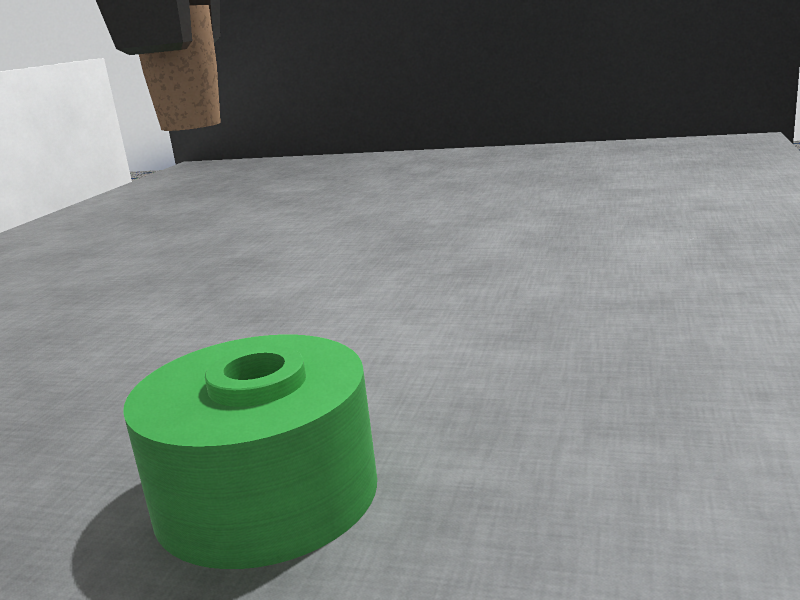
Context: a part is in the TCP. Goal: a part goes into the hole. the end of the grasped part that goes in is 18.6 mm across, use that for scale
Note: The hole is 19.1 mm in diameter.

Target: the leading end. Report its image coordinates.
(191, 126)

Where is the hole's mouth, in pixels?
(254, 365)

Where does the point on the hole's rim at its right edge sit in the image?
(284, 359)

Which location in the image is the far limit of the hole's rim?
(251, 354)

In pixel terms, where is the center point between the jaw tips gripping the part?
(173, 49)

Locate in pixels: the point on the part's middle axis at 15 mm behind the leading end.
(180, 67)

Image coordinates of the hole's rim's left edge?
(223, 371)

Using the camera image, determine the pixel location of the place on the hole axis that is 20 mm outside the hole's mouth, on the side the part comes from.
(243, 306)

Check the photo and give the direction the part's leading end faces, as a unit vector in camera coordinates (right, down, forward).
[0.10, 0.94, 0.34]

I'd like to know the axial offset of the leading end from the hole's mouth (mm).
75.5 mm

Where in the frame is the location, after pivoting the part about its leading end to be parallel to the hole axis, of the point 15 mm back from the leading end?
(179, 67)

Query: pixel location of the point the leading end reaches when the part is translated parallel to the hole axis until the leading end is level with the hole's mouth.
(240, 380)

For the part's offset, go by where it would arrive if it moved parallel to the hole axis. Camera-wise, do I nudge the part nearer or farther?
farther

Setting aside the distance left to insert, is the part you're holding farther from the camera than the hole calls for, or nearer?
Nearer
